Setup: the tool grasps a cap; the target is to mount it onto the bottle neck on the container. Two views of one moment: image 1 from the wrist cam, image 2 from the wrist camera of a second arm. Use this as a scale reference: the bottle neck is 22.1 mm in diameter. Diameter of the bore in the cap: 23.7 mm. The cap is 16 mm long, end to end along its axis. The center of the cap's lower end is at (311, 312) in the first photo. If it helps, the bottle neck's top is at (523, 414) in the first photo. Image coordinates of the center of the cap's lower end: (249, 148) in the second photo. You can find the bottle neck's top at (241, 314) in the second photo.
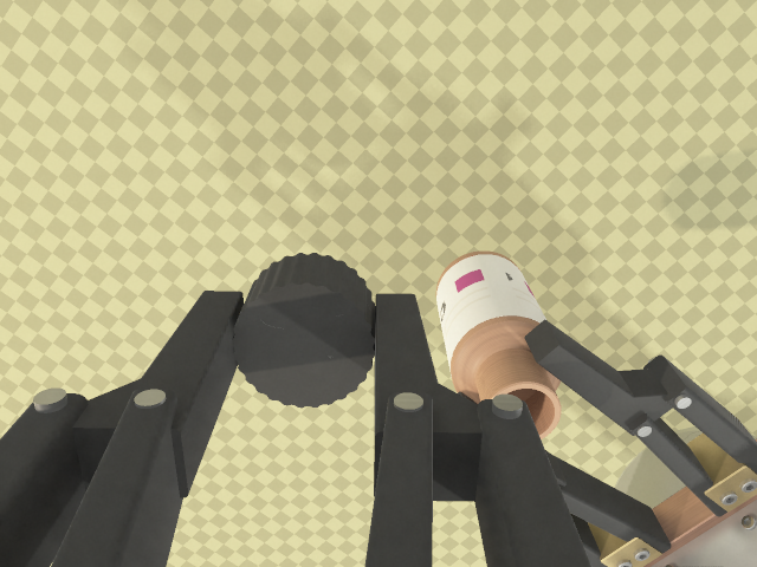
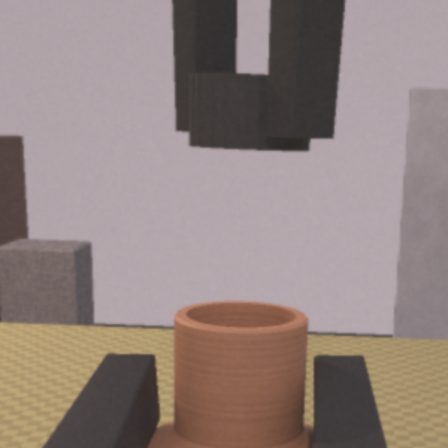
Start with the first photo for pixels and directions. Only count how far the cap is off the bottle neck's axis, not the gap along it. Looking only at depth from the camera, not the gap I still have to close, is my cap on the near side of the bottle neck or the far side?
It's on the near side.
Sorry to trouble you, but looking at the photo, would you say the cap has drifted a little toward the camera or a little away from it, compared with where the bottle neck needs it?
toward
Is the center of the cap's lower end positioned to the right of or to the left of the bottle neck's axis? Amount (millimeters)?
left, 49.7 mm
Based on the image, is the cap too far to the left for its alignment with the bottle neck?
Yes
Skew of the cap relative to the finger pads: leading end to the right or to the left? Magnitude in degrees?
0.0 deg
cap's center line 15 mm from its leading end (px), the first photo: (304, 344)
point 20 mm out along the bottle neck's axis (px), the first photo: (539, 459)
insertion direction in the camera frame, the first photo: [0.00, -0.41, 0.91]
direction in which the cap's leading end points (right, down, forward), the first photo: [0.00, -0.41, 0.91]
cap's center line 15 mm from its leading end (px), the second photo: (251, 83)
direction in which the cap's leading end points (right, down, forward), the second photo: [-0.04, 0.96, 0.27]
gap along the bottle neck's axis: 24.6 mm
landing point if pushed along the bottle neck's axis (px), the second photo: (247, 249)
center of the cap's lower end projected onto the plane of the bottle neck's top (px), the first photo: (319, 270)
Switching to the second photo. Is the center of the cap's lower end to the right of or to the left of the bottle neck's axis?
right
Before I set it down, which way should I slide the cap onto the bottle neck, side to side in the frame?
Left
